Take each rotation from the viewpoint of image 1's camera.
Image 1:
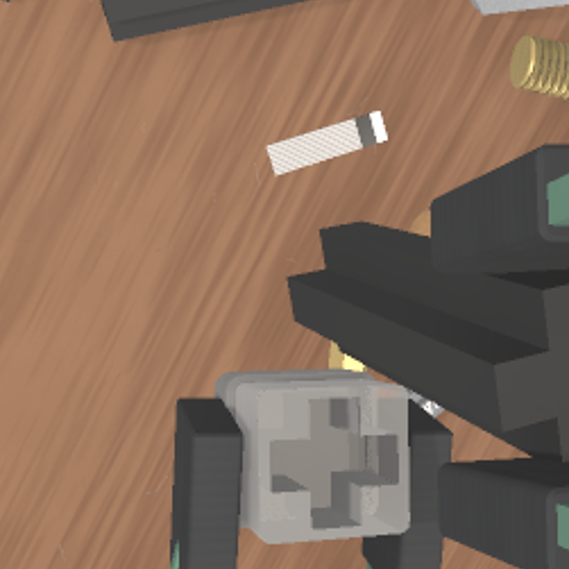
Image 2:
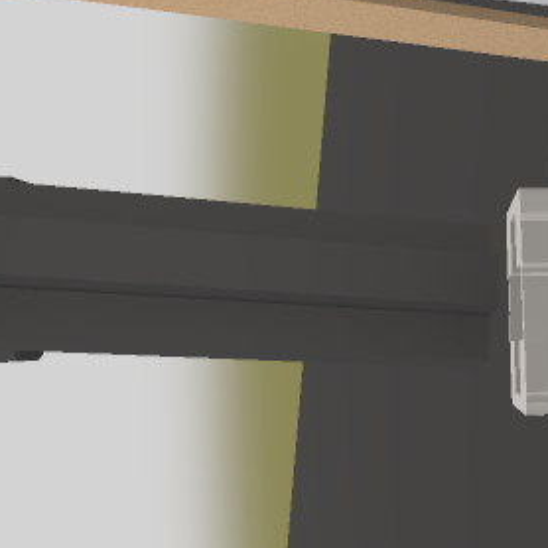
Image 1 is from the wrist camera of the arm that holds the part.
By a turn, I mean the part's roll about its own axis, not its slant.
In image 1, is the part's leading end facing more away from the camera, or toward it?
away

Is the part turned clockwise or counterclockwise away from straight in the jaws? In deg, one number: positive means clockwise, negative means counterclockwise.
-12
